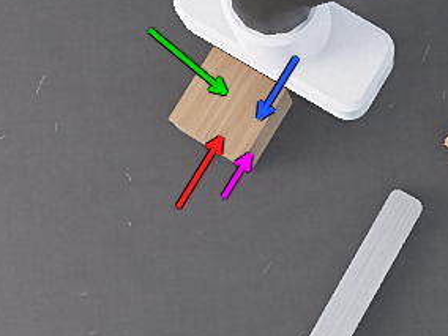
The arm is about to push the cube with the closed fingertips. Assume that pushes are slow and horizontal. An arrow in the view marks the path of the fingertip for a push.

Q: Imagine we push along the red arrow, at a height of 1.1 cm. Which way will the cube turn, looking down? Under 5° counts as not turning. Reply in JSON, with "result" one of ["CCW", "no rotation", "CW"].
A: {"result": "no rotation"}
